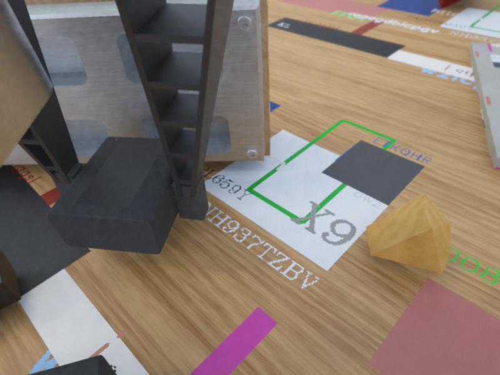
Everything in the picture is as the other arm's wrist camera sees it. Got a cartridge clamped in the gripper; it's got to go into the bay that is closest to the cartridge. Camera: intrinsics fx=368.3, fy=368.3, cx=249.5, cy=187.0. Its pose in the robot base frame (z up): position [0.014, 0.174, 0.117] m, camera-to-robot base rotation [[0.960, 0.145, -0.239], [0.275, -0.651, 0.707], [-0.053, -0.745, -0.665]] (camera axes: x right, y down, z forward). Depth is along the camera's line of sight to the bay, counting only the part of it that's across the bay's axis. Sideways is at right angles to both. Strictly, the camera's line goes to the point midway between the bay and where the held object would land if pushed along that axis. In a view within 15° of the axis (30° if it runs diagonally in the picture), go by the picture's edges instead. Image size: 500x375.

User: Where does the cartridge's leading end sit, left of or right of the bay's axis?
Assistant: left
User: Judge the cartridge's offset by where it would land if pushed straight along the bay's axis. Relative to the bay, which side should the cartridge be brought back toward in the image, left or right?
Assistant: Right
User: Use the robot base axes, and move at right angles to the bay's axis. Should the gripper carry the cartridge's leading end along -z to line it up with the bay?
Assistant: yes
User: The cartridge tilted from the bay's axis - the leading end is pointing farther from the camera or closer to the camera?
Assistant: closer
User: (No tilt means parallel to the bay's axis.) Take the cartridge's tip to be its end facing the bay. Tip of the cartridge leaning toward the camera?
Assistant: Yes
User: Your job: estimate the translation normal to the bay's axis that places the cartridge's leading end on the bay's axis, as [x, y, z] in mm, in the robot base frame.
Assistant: [11.8, 2.9, -1.4]
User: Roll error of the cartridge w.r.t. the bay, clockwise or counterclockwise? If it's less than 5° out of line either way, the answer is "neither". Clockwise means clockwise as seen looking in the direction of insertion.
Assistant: neither
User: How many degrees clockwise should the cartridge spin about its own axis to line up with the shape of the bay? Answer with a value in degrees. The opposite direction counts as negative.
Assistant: +2
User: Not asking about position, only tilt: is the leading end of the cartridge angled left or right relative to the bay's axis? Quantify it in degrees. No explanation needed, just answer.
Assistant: right, 7°
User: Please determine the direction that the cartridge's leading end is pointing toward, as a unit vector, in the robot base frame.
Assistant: [-0.10, 1.00, 0.02]
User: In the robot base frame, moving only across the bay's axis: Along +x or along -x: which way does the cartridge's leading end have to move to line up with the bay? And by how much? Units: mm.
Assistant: +x, 11.8 mm
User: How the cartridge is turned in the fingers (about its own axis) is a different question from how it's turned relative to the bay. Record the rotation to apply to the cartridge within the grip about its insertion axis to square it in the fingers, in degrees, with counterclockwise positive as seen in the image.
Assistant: -3°
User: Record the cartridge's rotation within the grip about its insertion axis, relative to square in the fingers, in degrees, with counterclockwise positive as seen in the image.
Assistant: +3°
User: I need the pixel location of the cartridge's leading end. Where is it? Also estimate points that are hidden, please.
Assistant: (152, 154)
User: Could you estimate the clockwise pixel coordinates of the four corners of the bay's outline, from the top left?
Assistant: (138, 118), (227, 115), (231, 153), (149, 154)
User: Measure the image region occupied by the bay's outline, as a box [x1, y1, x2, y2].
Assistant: [138, 115, 231, 154]
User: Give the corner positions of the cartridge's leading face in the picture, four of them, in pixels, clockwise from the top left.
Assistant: (106, 136), (188, 139), (196, 171), (119, 167)
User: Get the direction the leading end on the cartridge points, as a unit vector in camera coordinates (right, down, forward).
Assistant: [0.18, -0.68, 0.71]
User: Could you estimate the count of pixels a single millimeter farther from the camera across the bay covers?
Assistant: 1.8
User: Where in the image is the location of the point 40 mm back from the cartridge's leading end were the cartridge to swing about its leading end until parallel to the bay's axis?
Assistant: (124, 223)
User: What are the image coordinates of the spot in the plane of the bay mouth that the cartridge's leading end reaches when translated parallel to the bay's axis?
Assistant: (160, 134)
